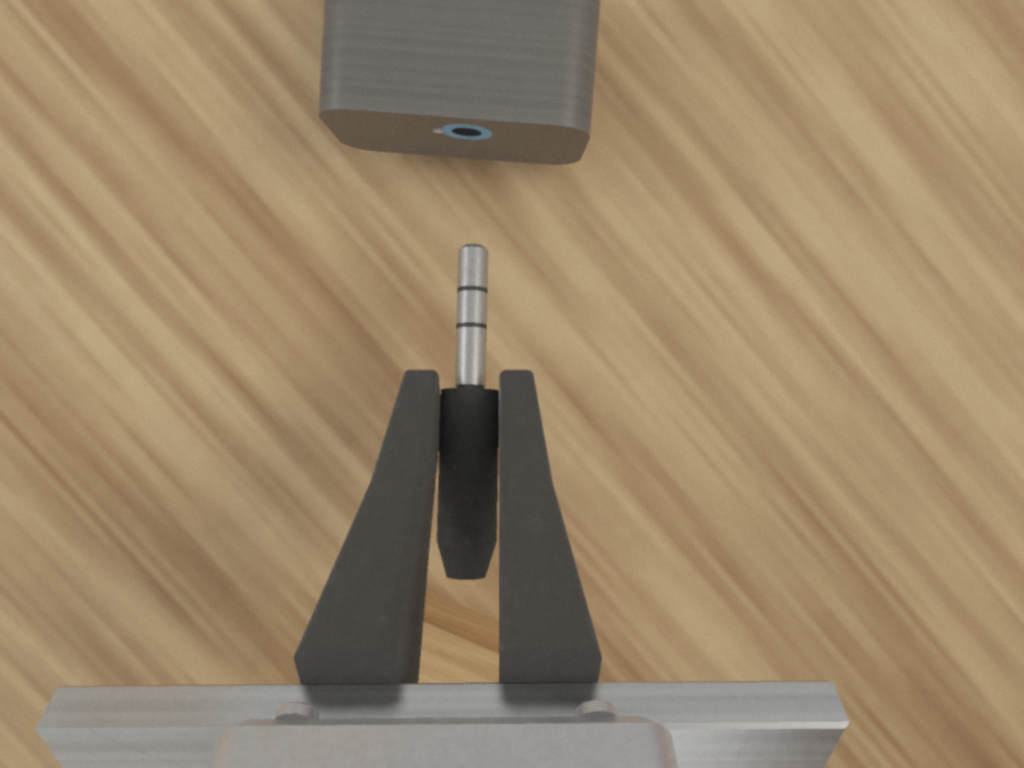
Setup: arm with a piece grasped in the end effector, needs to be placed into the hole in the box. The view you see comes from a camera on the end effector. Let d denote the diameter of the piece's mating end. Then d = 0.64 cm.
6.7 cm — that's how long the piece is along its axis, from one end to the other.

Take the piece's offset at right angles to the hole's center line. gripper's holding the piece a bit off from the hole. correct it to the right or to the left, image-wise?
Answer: to the left

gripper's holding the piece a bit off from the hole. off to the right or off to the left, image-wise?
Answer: to the right

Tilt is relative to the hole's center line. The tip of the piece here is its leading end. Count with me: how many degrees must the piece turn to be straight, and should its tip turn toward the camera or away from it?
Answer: 10 degrees, toward the camera.

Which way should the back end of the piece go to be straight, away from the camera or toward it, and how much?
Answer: Away from the camera, 10 degrees.

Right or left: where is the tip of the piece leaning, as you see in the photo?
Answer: left

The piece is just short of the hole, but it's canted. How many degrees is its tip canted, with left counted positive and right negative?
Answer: +2°

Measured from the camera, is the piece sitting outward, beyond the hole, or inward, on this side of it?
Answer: Inward

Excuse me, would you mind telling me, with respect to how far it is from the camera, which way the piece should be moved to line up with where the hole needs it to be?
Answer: Farther from the camera

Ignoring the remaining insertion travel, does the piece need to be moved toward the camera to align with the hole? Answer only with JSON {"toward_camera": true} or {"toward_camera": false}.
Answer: {"toward_camera": false}
